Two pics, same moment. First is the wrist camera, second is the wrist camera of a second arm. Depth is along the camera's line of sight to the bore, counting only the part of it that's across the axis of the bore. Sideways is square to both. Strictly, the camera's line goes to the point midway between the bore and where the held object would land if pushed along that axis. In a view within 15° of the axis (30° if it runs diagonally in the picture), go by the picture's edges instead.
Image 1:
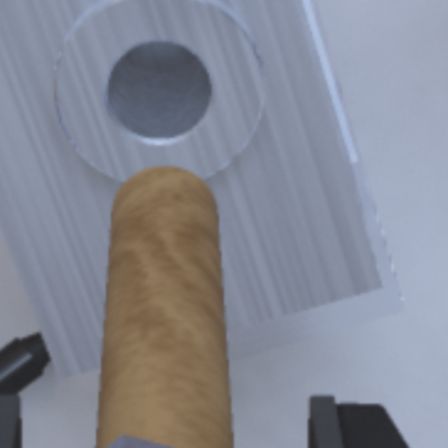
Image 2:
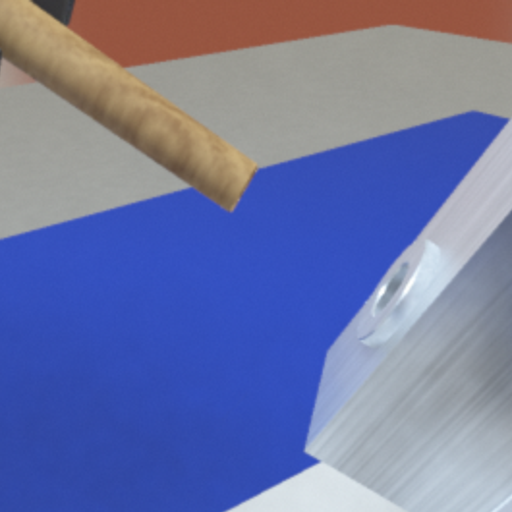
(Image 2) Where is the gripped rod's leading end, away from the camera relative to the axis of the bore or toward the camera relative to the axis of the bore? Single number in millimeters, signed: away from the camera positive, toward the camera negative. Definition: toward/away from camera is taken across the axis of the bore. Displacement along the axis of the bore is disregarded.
-0.6
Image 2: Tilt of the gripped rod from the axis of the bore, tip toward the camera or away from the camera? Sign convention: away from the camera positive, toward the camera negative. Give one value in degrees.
0
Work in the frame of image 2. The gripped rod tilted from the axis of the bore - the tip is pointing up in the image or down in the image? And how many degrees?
0°
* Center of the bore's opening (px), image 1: (159, 92)
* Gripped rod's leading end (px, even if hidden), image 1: (164, 212)
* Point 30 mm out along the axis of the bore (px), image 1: (158, 181)
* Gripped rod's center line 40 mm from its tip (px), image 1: (164, 391)
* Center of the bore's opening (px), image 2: (389, 288)
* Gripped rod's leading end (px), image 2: (245, 189)
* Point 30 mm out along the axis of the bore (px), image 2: (282, 213)
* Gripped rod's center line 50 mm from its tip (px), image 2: (26, 36)
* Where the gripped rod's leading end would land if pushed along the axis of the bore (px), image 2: (389, 290)
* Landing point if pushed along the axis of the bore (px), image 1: (164, 91)
